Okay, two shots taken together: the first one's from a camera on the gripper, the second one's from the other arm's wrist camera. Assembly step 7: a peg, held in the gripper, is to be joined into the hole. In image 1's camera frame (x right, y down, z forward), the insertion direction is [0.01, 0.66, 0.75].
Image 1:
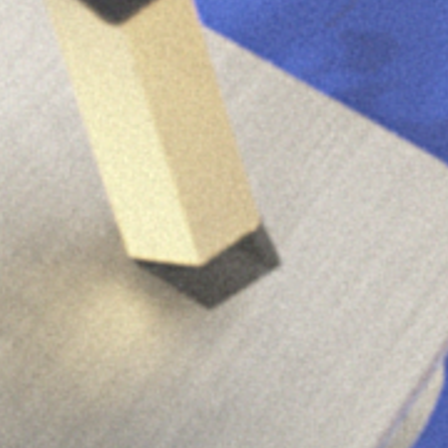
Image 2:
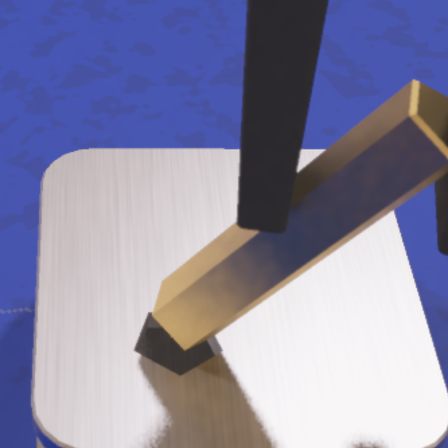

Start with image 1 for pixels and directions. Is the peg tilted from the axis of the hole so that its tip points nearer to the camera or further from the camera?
nearer

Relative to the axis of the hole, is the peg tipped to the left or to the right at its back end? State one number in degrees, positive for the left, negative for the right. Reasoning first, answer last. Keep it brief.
Tip at (194, 232)
10 mm back along its center line: (157, 115)
If it were straight, that would be at (211, 154)
The difference has a component of 62.0 px to the left
At about 14.34 px/mm, that's 62.0 / 14.34 = 4.3 mm
Its back end leans asin(4.3 / 10) = 25° that way, so its tip points to the right
=> 25

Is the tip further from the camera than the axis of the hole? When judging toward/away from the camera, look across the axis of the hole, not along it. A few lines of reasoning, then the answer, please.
Image 1: tip at (194, 232), hole at (204, 240)
Image 2: tip at (180, 316), hole at (177, 339)
Let g be the gap along the axis, d the offset away from image 1's camera, and s the offset to the right in image 1
s ≈ -0.8 mm
In image 1 it looks 0.4 mm out along the axis: 0.55 g + 0.84 d = 0.4
In image 2 it looks 2.9 mm out along the axis: 0.67 g - 0.64 d - 0.37 s = 2.9
Solving: g = 2.7 mm, d = -1.3 mm
=> no

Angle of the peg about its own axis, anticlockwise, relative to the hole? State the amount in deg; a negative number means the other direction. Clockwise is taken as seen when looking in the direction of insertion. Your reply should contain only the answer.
4

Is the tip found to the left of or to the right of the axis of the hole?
left

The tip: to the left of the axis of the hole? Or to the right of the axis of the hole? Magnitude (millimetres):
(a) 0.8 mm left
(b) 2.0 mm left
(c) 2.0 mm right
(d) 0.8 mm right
a

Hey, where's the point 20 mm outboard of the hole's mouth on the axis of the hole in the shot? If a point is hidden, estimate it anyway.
(239, 79)

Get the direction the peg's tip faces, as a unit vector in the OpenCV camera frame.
[0.32, 0.89, 0.32]

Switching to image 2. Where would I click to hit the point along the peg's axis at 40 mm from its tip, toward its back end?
(416, 140)

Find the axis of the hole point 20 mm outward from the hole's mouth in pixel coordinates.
(189, 223)

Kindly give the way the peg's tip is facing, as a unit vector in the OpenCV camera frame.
[-0.54, 0.46, 0.70]

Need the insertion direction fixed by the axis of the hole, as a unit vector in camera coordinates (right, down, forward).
[-0.01, 0.69, 0.72]

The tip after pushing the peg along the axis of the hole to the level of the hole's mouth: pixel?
(179, 331)

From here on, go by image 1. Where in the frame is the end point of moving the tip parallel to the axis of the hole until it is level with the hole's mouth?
(190, 252)

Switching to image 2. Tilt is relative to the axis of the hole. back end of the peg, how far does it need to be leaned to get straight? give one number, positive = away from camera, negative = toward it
+6°

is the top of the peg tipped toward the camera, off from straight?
yes
